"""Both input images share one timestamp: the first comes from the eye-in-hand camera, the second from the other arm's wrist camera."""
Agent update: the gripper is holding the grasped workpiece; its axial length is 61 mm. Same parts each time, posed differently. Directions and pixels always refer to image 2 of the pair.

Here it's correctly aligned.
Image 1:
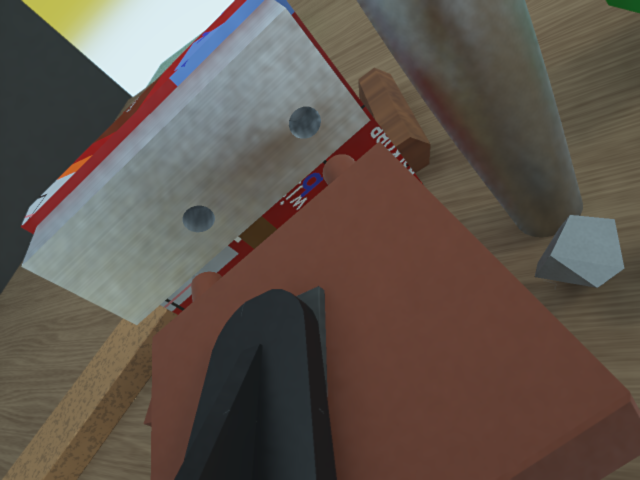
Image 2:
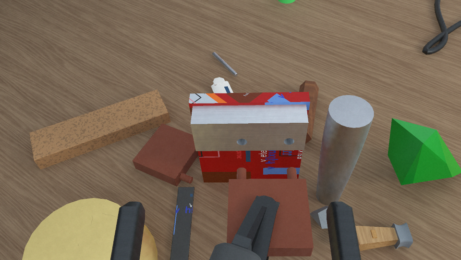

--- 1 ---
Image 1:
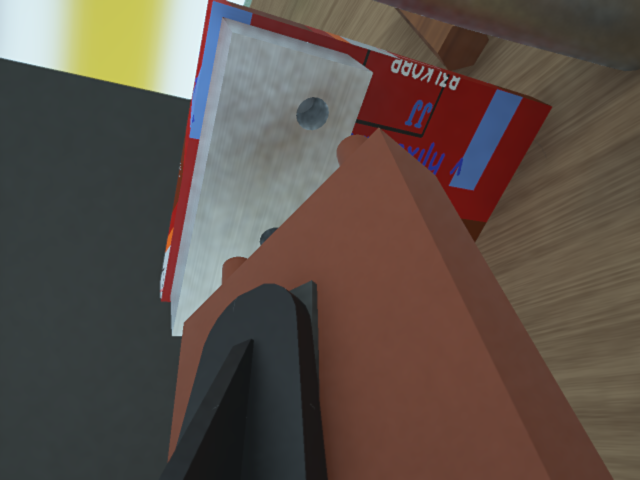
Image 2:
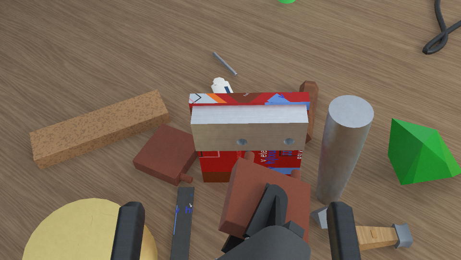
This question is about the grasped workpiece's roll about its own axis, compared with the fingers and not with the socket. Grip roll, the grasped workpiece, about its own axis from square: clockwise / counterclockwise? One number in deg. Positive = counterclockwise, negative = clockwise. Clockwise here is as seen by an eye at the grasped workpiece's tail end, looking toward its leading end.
+11.1
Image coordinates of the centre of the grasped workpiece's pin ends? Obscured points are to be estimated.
[273, 162]
